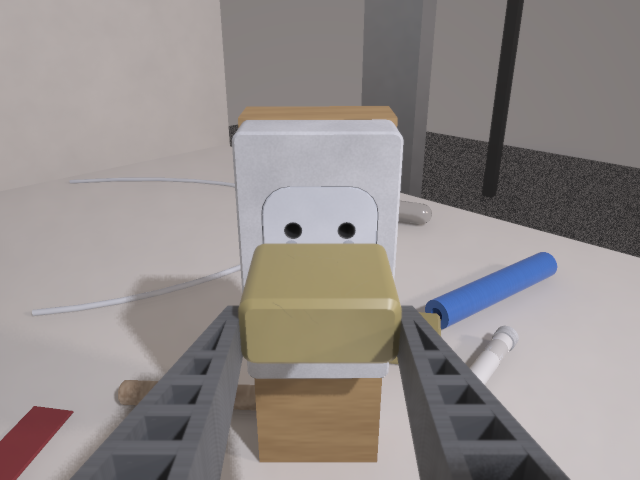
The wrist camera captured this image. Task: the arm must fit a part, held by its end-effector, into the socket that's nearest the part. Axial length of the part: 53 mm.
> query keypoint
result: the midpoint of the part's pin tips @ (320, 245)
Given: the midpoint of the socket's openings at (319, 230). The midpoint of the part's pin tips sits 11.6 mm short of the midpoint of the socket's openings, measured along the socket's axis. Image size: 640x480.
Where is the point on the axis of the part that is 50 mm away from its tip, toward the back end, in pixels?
(320, 329)
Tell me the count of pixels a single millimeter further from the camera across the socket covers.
2.6
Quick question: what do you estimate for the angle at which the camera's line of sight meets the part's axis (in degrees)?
25 deg
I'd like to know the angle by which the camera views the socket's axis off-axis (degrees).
23 deg
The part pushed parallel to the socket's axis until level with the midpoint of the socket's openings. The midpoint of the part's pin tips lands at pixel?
(319, 232)
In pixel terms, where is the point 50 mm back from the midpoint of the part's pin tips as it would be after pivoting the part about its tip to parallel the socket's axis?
(320, 329)
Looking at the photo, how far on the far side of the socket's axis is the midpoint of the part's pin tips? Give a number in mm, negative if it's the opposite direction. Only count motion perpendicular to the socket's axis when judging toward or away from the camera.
+0.5
